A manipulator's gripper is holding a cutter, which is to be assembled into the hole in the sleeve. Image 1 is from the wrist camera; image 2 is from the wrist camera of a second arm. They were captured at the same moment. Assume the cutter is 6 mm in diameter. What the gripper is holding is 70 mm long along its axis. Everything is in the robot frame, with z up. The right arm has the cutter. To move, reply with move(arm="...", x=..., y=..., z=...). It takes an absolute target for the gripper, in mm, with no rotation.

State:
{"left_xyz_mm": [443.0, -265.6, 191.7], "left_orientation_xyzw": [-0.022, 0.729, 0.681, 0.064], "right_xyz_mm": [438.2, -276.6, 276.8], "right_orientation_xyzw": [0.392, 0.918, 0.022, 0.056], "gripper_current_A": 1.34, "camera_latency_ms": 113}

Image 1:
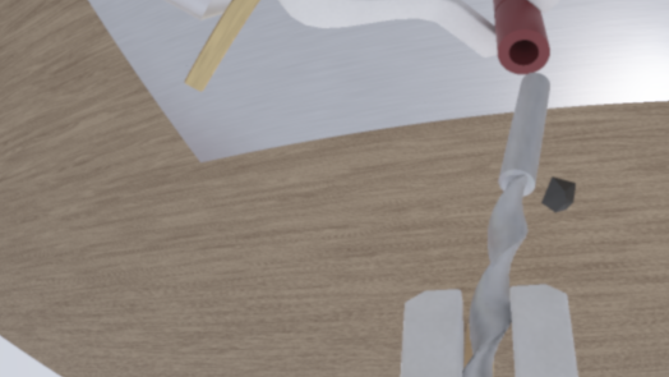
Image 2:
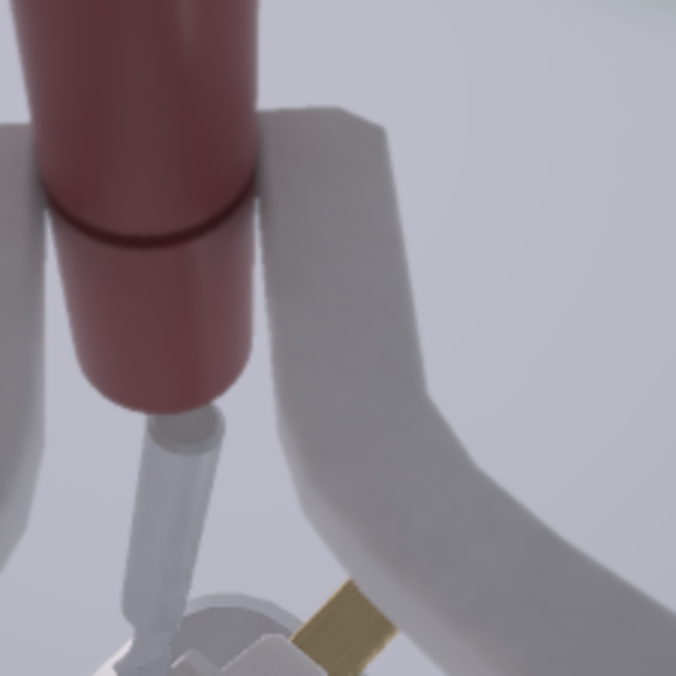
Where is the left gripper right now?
[443.0, -265.6, 191.7]
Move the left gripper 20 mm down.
move(arm="left", x=443.0, y=-265.6, z=171.7)
